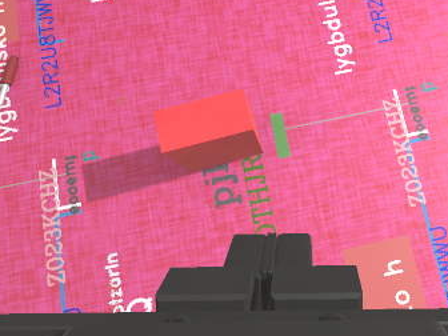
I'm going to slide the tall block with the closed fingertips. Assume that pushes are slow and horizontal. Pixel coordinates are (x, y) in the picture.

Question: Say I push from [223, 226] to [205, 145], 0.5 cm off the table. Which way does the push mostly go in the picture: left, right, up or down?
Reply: up

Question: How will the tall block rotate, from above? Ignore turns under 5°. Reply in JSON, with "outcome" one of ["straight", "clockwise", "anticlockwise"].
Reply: {"outcome": "clockwise"}
